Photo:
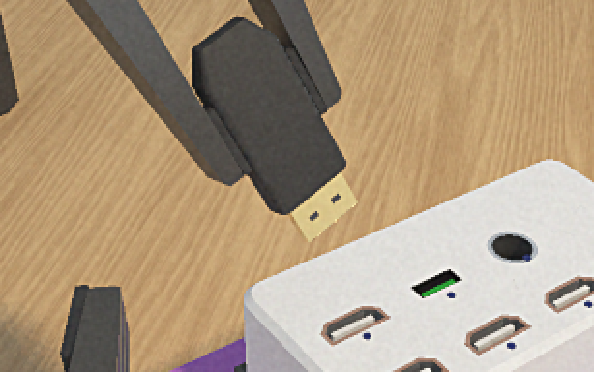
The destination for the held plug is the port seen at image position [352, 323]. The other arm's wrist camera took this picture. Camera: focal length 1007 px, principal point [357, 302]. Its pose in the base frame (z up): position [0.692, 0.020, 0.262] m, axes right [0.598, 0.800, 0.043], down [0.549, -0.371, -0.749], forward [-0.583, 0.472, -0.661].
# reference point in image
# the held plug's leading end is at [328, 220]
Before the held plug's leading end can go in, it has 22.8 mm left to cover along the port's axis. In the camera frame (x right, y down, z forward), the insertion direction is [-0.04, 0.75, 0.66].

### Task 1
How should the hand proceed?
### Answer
Tilt the held plug's rear end 29° right and 5° to the near side, pivoting on its tip. Move the held plug 6 mm right and 7 mm to the near side. Then guide it straight in.
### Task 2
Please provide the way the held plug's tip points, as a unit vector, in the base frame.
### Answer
[0.36, 0.33, -0.87]
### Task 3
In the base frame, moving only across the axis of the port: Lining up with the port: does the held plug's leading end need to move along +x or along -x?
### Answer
+x
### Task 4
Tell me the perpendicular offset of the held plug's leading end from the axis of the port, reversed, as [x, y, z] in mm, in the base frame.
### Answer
[9.5, 0.5, 0.0]
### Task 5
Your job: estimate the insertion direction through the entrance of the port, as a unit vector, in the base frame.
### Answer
[0.00, 0.00, -1.00]
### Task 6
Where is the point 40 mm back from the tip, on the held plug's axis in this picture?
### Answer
[234, 61]
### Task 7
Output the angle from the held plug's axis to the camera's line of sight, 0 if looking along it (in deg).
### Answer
63°
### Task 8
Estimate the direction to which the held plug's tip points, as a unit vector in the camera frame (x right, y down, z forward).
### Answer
[0.44, 0.73, 0.53]
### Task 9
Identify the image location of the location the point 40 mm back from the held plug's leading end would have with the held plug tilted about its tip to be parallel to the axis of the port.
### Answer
[333, 50]
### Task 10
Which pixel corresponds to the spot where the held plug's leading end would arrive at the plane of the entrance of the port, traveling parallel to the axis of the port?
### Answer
[326, 300]
